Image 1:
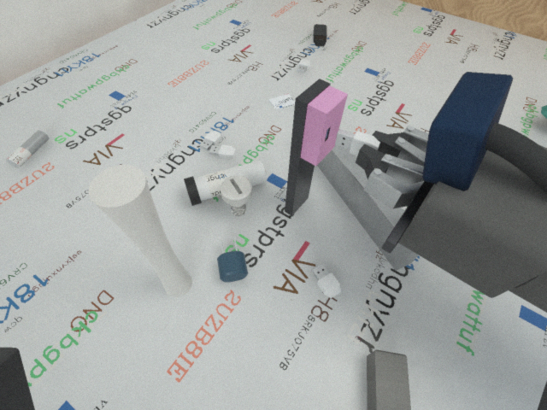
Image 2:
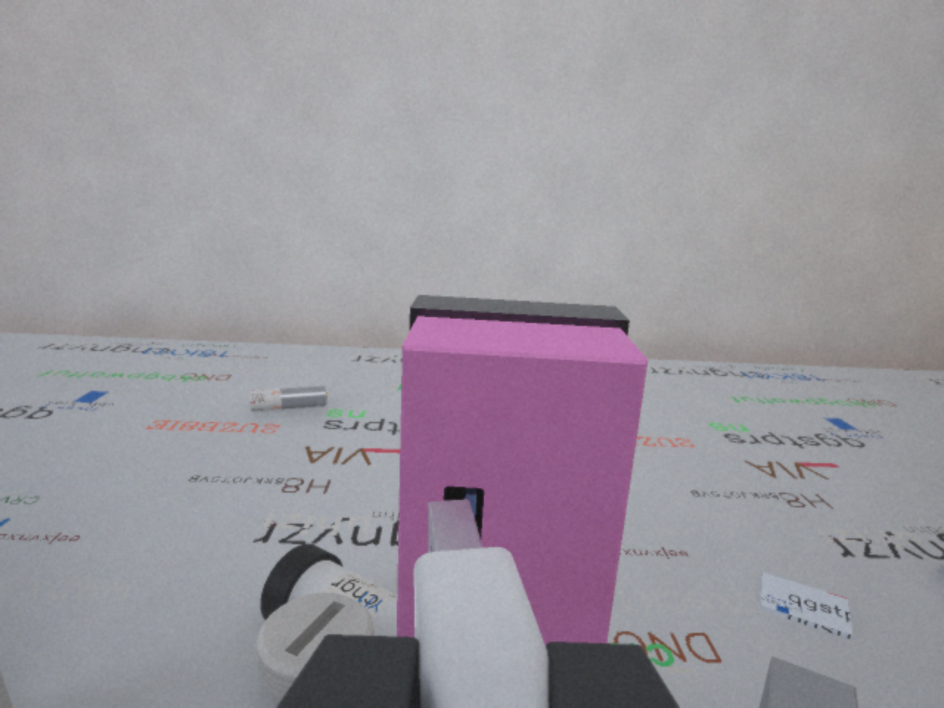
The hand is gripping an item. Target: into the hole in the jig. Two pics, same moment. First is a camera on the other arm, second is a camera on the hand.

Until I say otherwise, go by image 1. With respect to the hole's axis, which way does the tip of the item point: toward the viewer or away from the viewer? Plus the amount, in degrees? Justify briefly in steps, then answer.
If it were straight, the item would be seen about 74° from end-on
It's seen about 80° from end-on
Its back end leans 80 - 74 = 6° away from the viewer, so its tip points toward the viewer
=> Toward, 6 degrees
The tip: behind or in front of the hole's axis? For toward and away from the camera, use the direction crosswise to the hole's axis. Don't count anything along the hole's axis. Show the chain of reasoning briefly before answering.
Image 1: tip at (337, 136), hole at (327, 134)
Image 2: tip at (448, 548), hole at (461, 531)
Let g be the gap along the axis, d the offset away from image 1's camera, and s the offset downward in image 1
s ≈ -1.5 mm
In image 1 it looks 7.0 mm out along the axis: 0.95 g + 0.3 d = 7.0
In image 2 it looks -1.3 mm across the axis (right is positive): 0.74 d - 0.67 s = -1.3
Solving: g = 8.4 mm, d = -3.1 mm
=> In front
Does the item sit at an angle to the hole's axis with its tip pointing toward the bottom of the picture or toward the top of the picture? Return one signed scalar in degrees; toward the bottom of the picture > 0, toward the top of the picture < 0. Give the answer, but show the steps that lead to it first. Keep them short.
Tip at (337, 136)
20 mm back along its center line: (363, 145)
If it were straight, that would be at (361, 149)
The difference has a component of 4.4 px toward the top of the picture
At about 1.47 px/mm, that's 4.4 / 1.47 = 3.0 mm
Its back end leans asin(3.0 / 20) = 9° that way, so its tip points toward the bottom of the picture
=> 9
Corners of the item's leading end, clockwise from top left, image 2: (428, 500), (469, 498), (468, 593), (429, 596)
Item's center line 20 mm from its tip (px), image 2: (476, 693)
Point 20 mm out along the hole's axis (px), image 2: (451, 653)
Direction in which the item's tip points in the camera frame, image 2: [-0.15, -0.25, 0.96]
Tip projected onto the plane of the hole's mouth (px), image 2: (453, 508)
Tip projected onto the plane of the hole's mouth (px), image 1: (327, 132)
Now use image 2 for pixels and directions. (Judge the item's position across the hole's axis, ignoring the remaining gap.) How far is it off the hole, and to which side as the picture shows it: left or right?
1.3 mm to the left
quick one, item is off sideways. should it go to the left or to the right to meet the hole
to the right
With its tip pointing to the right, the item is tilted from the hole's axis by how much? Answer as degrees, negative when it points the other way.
-10
